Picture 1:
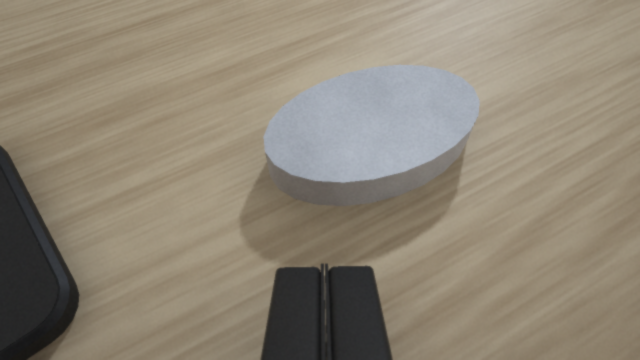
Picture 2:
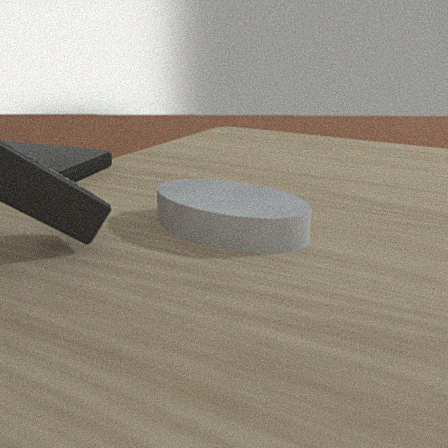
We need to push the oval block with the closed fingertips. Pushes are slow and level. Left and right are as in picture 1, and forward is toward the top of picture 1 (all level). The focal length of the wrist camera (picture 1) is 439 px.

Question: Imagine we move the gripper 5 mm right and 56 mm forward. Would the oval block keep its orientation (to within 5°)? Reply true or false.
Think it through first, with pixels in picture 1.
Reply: The push goes from (325, 292) to (339, 114).
In picture 1, it goes mostly up.
The center of mass is at (372, 132). Projected to the push's height, it's at (372, 127).
The push's line passes left of the center of mass.
Pushing up, left of the center of mass, turns it clockwise.
Answer: false

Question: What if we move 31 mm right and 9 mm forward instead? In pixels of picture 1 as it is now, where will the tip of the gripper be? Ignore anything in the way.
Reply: (449, 256)
